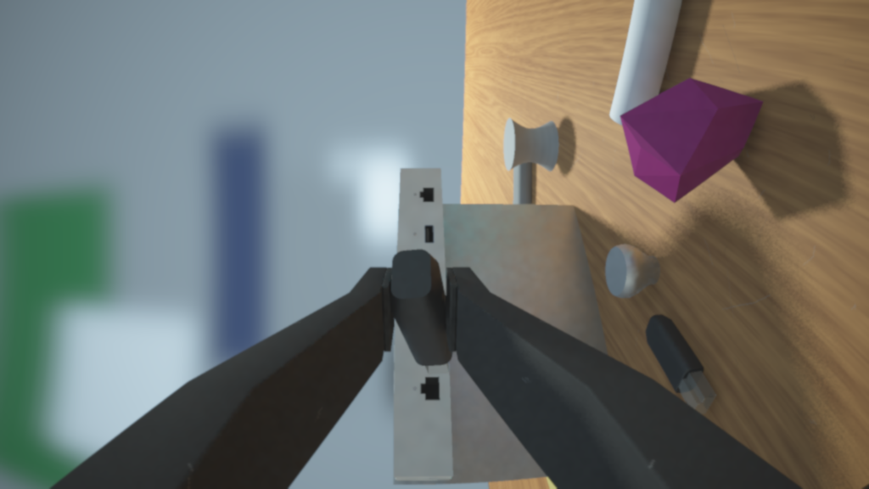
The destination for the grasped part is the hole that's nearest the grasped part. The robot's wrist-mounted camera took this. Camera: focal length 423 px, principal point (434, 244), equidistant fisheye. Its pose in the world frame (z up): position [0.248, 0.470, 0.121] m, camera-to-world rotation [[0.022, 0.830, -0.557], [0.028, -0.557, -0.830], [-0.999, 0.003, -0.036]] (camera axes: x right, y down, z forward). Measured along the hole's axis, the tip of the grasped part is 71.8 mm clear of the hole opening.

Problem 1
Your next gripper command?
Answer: Tilt the grasped part's tail end 8.3° to the right, pivoting on its leading end. Shift the grasped part 8 mm toward the top of the picture. Then push it straight in.
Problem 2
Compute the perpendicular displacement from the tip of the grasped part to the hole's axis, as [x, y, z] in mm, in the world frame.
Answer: [-7.8, 0.0, 0.2]
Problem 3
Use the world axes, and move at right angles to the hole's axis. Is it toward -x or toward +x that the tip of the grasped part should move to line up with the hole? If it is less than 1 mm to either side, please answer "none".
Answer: -x
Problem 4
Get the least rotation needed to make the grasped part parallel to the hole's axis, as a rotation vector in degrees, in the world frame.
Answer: [-8, 0, -1]
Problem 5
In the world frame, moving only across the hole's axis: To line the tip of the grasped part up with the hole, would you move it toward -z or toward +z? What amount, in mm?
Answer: 0 mm
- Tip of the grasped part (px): (438, 357)
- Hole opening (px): (432, 388)
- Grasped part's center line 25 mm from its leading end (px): (428, 327)
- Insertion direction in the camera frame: [-0.03, 0.56, 0.83]
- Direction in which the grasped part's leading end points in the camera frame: [0.12, 0.56, 0.82]
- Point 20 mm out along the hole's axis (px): (433, 377)
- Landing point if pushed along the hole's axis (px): (433, 403)
